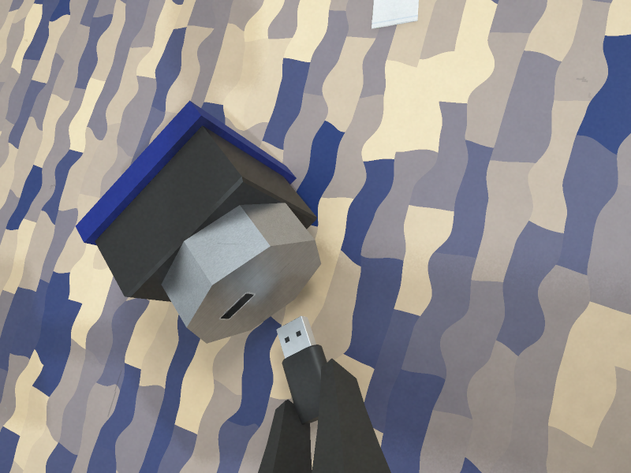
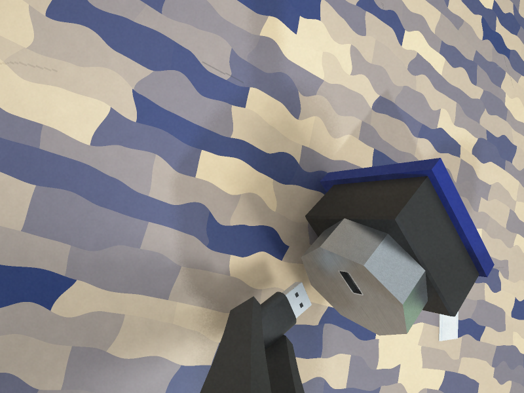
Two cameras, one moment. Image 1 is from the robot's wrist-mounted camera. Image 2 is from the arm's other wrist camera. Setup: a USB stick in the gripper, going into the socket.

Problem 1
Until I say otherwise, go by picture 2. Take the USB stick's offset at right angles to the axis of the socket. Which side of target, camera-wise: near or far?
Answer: Far.
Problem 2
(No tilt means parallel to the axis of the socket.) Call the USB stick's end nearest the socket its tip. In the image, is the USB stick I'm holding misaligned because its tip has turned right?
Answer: Yes
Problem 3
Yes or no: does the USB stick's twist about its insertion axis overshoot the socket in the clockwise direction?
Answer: No
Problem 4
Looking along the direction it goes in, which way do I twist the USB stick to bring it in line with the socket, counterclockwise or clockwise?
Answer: Twist it 3° clockwise.
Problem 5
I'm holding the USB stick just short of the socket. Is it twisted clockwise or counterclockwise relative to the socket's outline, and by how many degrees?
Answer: Counterclockwise, 3 degrees.
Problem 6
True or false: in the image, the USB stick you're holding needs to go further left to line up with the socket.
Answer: False
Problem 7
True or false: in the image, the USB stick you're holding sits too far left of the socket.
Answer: True
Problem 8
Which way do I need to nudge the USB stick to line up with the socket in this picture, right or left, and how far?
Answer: Right, 12.8 mm
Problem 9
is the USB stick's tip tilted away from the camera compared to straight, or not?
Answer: yes
